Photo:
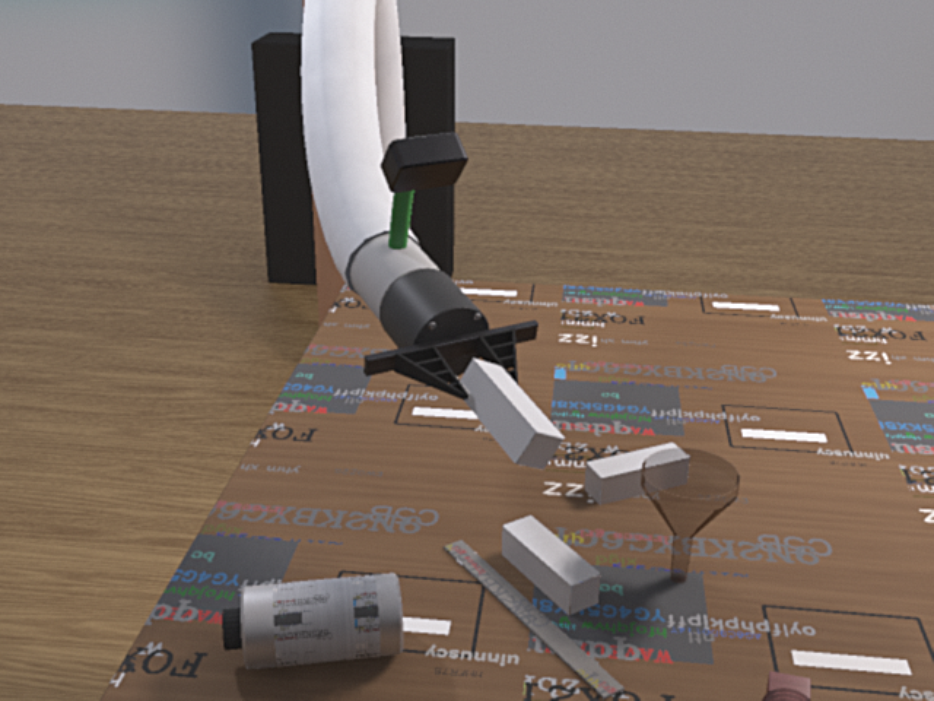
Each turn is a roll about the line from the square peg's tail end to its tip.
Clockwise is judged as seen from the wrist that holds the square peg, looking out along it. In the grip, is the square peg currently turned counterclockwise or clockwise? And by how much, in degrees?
28° counterclockwise
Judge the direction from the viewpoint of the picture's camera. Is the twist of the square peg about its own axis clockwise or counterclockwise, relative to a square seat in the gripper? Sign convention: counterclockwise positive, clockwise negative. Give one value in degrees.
-28
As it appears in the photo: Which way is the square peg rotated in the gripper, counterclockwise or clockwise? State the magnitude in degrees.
28° clockwise
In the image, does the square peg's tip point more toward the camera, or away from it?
Toward
